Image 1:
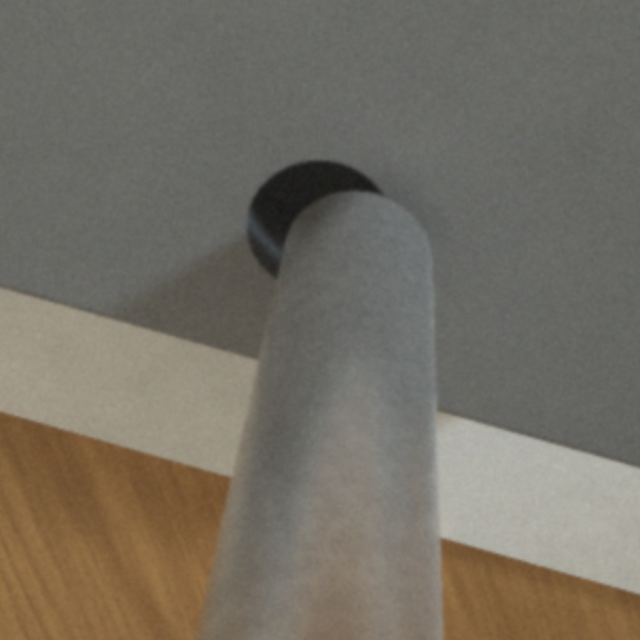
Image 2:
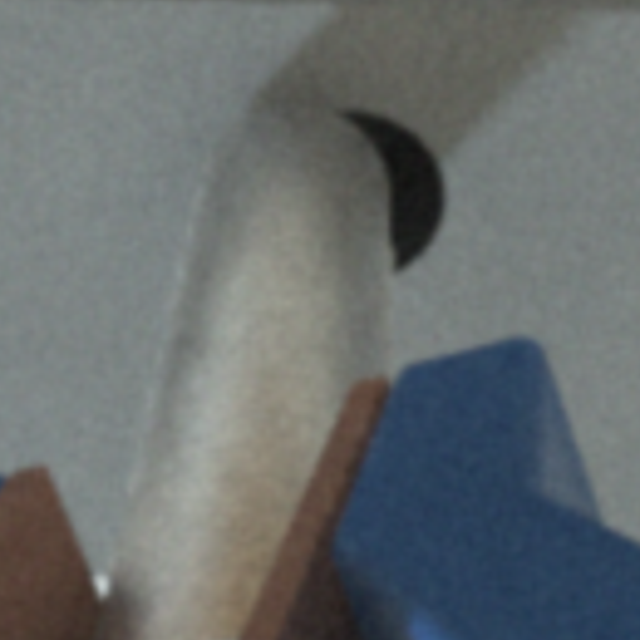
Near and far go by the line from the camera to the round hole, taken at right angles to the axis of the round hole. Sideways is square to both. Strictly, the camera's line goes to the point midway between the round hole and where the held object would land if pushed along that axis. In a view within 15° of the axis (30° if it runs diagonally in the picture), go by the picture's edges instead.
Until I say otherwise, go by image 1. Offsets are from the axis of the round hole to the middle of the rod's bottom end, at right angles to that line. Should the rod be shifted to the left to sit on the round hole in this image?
Yes

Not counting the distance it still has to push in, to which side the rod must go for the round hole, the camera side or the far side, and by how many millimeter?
To the camera side, 3 mm.

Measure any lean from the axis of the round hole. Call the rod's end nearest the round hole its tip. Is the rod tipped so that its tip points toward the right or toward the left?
Its tip points toward the right.
